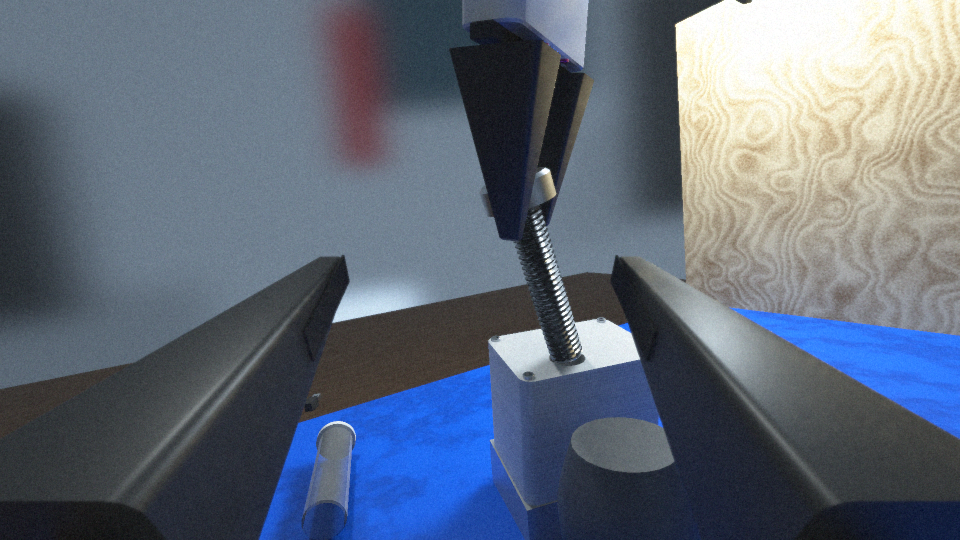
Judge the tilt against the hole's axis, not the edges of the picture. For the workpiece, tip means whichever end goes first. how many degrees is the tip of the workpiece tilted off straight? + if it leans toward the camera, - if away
-7°
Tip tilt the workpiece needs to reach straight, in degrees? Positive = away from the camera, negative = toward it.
-7°
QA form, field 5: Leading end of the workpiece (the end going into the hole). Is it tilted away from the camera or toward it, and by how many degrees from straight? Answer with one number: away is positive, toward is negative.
7°
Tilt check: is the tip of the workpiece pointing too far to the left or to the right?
right
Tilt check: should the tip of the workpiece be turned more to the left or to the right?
left
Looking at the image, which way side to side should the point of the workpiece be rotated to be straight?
Left
